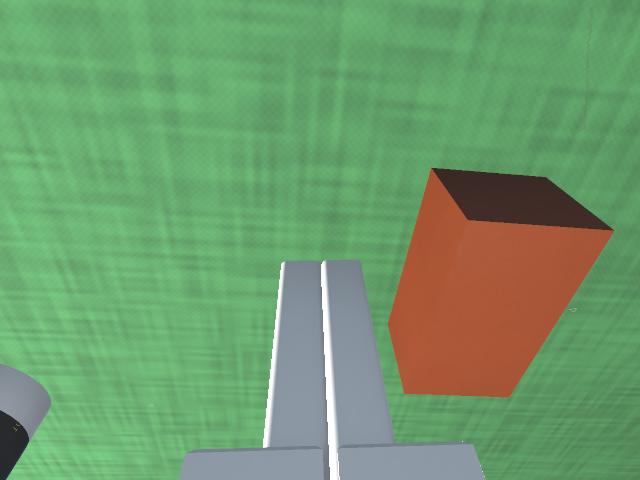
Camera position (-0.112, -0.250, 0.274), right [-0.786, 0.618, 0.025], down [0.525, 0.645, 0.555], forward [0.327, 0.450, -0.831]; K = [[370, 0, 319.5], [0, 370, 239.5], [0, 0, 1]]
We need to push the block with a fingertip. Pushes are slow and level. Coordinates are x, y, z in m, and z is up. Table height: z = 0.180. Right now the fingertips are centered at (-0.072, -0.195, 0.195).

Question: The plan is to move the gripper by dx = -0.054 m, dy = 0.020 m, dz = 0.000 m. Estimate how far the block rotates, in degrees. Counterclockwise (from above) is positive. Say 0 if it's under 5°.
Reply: -47

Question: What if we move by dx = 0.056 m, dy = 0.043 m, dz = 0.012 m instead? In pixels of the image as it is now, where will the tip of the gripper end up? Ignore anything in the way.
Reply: (272, 452)

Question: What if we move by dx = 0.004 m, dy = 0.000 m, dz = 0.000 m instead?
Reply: (311, 288)

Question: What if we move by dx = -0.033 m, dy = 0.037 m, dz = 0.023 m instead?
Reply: (523, 368)
